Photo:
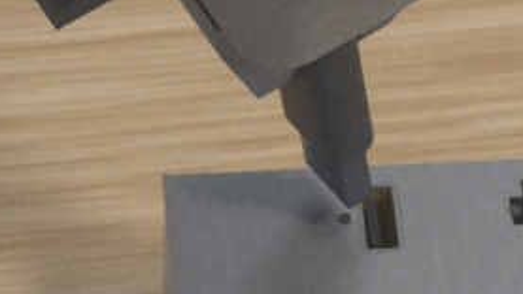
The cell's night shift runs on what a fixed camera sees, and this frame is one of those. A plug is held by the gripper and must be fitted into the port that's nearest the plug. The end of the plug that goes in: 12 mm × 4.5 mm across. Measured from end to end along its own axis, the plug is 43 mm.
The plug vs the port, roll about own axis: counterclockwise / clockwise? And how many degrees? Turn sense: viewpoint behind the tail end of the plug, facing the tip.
28° counterclockwise

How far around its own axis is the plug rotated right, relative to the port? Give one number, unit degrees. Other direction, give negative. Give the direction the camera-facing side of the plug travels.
+28

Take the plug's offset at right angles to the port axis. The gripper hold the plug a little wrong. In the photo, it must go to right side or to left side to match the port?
Right side

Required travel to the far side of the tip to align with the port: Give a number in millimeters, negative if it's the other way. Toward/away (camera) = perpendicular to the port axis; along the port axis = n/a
-2.0

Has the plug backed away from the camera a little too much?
Yes

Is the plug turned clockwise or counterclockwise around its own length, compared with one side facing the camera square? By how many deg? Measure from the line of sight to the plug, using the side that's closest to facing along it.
25° counterclockwise

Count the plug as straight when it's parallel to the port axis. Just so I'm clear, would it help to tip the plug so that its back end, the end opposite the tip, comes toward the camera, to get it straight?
No

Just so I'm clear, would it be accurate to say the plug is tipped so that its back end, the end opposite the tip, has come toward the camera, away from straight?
Yes

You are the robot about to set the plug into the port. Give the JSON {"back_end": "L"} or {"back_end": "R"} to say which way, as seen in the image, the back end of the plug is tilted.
{"back_end": "L"}

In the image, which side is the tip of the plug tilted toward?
Right
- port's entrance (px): (379, 217)
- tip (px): (339, 179)
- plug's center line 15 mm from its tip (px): (326, 112)
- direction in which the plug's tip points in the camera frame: [0.13, 0.67, 0.73]
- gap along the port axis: 5.8 mm
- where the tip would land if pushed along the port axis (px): (338, 205)
